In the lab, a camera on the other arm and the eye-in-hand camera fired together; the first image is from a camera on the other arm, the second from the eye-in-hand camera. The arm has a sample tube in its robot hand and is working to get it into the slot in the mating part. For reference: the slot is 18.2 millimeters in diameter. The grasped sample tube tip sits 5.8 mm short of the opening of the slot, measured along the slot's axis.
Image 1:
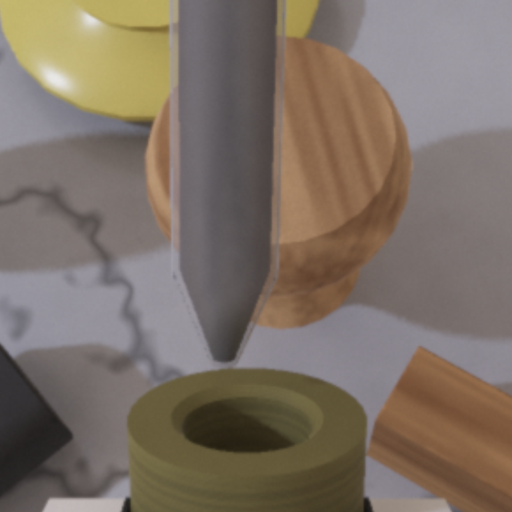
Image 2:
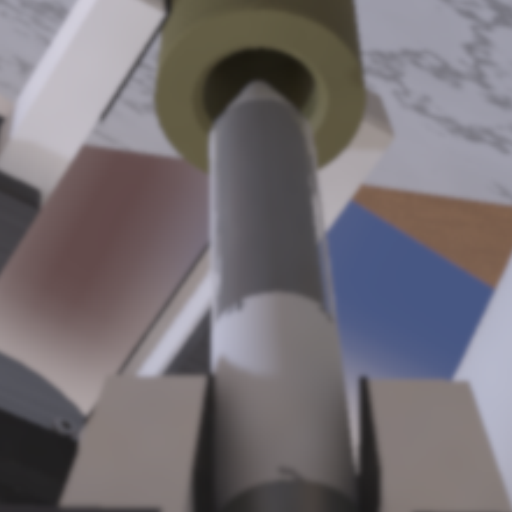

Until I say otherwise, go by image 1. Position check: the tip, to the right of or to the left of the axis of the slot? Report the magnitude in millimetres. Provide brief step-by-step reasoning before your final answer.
Tip at (223, 363), slot at (247, 416)
Gap along the axis ≈ 5.8 mm
Pushed straight in, it lands at (224, 401)
Its miss has a component of 23.0 px left
Scale that way ≈ 7.13 px/mm
Offset = 23.0 / 7.13 = 3.2 mm
So: left, 3.2 mm
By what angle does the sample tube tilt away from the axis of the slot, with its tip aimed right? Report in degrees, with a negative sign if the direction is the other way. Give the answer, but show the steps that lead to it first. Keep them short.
Tip at (223, 363)
30 mm back along its center line: (226, 150)
If it were straight, that would be at (221, 152)
The difference has a component of 4.2 px right
At about 7.65 px/mm, that's 4.2 / 7.65 = 0.5 mm
Its rear end leans asin(0.5 / 30) = 1° that way, so its tip points left
So: -1
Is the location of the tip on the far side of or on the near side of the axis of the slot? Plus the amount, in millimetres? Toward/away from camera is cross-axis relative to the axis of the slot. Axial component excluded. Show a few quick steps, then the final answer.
Image 1: tip at (223, 363), slot at (247, 416)
Image 2: tip at (258, 91), slot at (260, 101)
Let g be the gap along the axis, d the offset away from image 1's camera, and s the offset to the right in image 1
s ≈ -3.2 mm
In image 1 it looks 7.3 mm out along the axis: 0.89 g + 0.45 d + 0.01 s = 7.3
In image 2 it looks -1.4 mm out along the axis: 0.56 g - 0.7 d + 0.44 s = -1.4
Solving: g = 5.9 mm, d = 4.7 mm
So: far side, 4.7 mm
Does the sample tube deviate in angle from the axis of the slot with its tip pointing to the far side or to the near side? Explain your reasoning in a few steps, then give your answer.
Tip at (223, 363)
30 mm back along its center line: (226, 150)
If it were straight, that would be at (221, 152)
The difference has a component of 1.8 px to the far side
At about 1.55 px/mm, that's 1.8 / 1.55 = 1.2 mm
Its rear end leans asin(1.2 / 30) = 2° that way, so its tip points to the near side
So: near side
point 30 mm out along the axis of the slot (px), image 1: (247, 204)
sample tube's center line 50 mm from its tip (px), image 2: (273, 321)
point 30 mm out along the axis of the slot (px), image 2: (260, 225)
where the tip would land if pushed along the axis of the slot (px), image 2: (258, 70)
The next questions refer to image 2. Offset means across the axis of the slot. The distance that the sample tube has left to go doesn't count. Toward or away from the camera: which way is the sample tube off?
Toward the camera
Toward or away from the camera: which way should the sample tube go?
Away from the camera
